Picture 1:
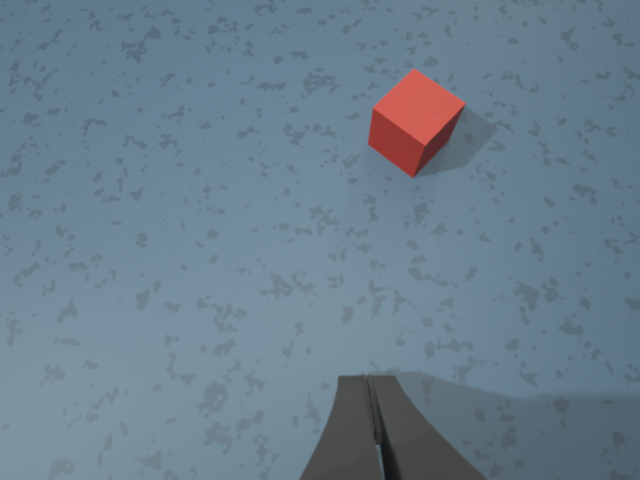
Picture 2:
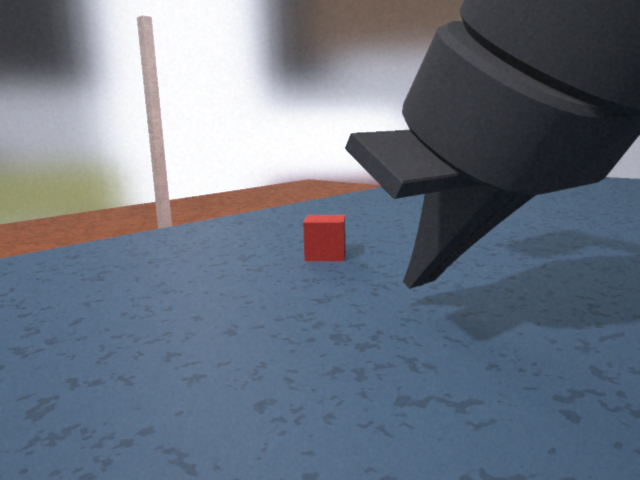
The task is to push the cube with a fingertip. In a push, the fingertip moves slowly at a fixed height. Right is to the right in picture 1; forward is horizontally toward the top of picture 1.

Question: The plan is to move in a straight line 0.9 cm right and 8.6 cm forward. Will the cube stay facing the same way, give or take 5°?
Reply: No.
